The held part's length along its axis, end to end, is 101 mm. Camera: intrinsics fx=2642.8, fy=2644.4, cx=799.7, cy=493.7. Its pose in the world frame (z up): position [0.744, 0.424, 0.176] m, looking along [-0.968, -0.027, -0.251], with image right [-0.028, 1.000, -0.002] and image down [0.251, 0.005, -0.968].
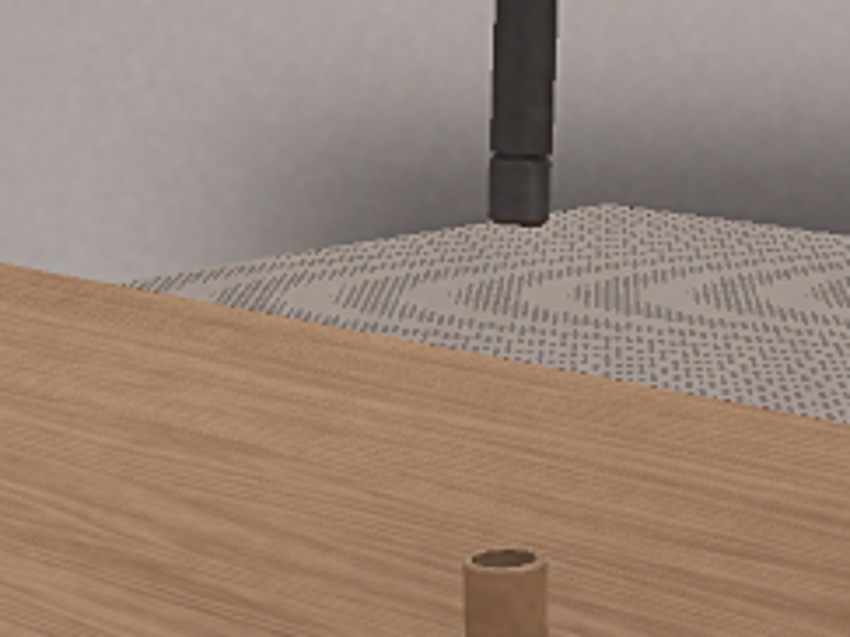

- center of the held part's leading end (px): (518, 225)
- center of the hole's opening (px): (504, 559)
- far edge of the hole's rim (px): (504, 550)
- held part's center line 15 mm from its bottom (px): (522, 117)
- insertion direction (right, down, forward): [0.00, 0.97, 0.25]
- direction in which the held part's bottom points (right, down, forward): [-0.06, 0.99, 0.16]
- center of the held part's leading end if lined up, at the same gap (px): (493, 218)
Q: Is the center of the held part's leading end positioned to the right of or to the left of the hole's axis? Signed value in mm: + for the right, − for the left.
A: 3.4
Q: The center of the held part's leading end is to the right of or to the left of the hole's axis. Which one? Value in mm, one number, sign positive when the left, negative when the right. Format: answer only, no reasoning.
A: -3.4
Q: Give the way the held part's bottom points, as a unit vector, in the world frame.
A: [0.10, -0.05, -0.99]
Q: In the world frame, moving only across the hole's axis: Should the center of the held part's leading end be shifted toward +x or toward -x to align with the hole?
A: -x
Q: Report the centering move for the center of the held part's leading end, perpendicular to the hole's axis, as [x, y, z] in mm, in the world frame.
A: [-6.6, -4.4, 0.0]
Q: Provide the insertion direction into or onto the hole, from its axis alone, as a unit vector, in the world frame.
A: [0.00, 0.00, -1.00]
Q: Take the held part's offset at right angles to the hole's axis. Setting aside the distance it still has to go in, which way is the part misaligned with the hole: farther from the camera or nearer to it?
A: Nearer
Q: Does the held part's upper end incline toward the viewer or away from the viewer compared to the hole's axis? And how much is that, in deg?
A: 5.2° away
